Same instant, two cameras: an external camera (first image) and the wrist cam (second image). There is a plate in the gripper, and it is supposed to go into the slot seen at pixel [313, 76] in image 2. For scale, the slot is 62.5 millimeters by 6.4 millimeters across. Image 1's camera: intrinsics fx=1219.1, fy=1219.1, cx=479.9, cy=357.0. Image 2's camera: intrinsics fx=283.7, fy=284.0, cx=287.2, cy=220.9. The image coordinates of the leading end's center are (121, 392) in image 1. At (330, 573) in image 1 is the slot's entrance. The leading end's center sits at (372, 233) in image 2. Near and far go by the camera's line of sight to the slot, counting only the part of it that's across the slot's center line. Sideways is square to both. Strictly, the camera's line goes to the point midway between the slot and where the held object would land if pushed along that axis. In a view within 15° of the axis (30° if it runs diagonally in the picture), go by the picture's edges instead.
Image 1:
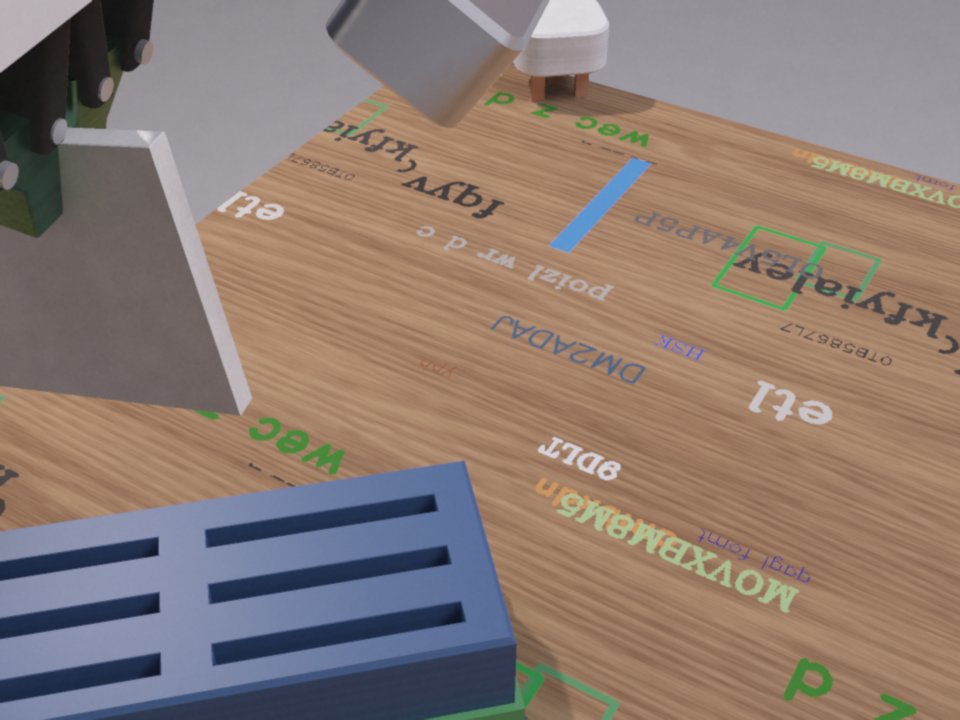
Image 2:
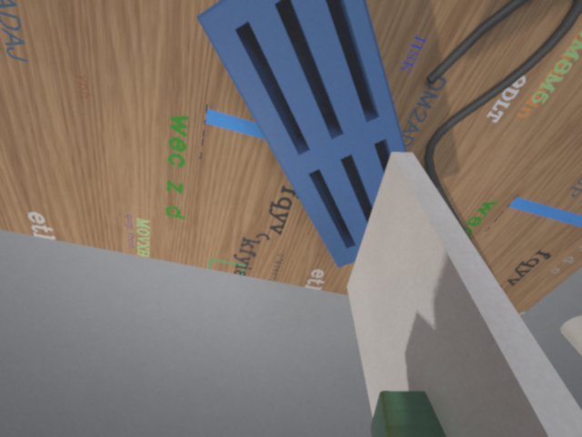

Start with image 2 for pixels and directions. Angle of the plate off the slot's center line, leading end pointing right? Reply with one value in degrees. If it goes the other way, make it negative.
+3
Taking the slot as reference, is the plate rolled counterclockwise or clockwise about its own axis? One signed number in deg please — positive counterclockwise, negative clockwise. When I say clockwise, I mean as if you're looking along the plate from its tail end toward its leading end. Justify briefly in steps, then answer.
Across its leading end, its midline runs from (364, 233) to (380, 234)
Matched to the slot, that would run from (364, 236) to (380, 231)
So it's rolled about 29° clockwise
Final answer: -29
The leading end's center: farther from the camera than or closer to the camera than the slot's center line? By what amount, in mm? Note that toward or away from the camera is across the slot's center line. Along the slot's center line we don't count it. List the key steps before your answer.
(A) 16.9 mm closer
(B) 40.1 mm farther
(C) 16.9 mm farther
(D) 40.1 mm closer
Image 2: leading end at (372, 233), slot at (313, 76)
Image 1: leading end at (121, 392), slot at (330, 573)
Let g be the gap along the axis, d the offset away from image 2's camera, and s the offset to the right in image 2
s ≈ -2.9 mm
In image 2 it looks 51.6 mm out along the axis: 0.18 g + 0.98 d + 0.05 s = 51.6
In image 1 it looks 45.4 mm out along the axis: 0.64 g - 0.03 d - 0.77 s = 45.4
Solving: g = 69.3 mm, d = 40.1 mm
Final answer: B
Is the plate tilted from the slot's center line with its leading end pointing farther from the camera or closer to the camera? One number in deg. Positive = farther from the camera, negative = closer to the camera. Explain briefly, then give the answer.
If it were straight, the plate would be seen about 42° from end-on
It's seen about 49° from end-on
Its tail end leans 49 - 42 = 7° farther from the camera, so its leading end points closer to the camera
Final answer: -7
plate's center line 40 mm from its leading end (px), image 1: (58, 240)
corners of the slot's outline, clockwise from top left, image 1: (208, 584), (446, 545), (451, 563), (209, 603)
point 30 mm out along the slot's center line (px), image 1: (320, 495)
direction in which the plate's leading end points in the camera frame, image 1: [0.13, 0.77, 0.63]
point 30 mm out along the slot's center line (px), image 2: (320, 90)
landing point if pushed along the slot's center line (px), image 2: (339, 153)
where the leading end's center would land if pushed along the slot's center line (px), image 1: (173, 592)
